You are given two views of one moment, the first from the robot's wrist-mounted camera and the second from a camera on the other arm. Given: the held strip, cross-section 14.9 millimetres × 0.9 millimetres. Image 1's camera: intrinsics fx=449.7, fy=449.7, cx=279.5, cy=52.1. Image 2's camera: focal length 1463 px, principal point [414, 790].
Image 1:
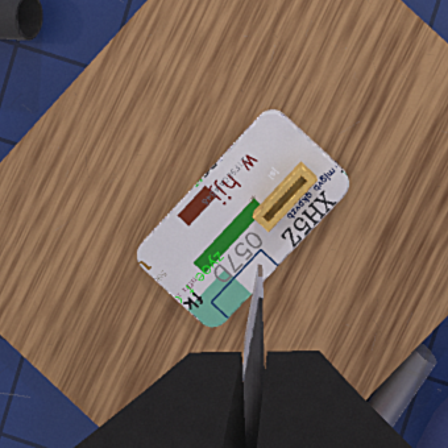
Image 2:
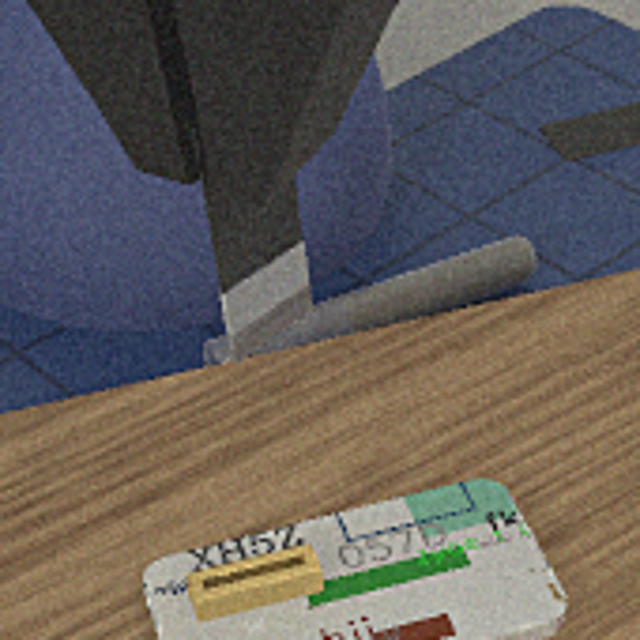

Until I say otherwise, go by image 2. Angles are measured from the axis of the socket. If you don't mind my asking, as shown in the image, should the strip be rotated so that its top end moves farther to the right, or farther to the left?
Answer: Its top end should move 2.0° farther to the right.
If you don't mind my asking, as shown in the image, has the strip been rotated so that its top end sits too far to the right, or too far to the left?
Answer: Its top end sits 2.0° too far to the left.
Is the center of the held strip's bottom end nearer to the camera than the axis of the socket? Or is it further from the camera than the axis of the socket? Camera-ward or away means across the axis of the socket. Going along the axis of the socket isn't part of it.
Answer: further
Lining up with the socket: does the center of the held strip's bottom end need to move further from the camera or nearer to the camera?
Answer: nearer
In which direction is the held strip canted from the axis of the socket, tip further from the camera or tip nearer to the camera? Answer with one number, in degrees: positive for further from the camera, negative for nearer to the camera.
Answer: -5.5
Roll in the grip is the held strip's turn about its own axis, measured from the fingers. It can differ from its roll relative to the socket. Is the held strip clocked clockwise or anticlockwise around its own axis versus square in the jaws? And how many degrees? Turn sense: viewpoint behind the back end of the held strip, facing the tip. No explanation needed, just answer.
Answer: clockwise, 12.4°
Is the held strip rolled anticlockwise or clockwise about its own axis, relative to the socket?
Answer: anticlockwise
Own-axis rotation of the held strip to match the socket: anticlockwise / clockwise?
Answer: clockwise
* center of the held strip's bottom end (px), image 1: [253, 302]
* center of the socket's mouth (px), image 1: [284, 199]
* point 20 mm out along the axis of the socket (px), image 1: [283, 228]
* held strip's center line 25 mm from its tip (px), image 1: [252, 419]
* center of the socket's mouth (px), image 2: [253, 570]
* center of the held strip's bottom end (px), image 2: [273, 335]
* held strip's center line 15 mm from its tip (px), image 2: [256, 228]
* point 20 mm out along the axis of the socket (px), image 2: [239, 473]
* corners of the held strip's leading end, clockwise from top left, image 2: [232, 361], [308, 308], [312, 310], [237, 363]
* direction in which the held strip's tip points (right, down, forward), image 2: [0.06, 0.65, 0.76]
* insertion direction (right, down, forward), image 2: [0.01, 0.58, 0.82]
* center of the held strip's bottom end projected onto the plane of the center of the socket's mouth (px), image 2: [298, 562]
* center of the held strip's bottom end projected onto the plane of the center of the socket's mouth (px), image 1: [266, 216]
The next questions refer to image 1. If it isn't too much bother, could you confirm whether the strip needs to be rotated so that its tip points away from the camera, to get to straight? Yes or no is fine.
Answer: Yes
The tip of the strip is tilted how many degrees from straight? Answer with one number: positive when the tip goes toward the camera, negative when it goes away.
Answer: +2.7°
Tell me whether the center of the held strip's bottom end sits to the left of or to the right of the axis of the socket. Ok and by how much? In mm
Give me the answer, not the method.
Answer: left, 4.7 mm
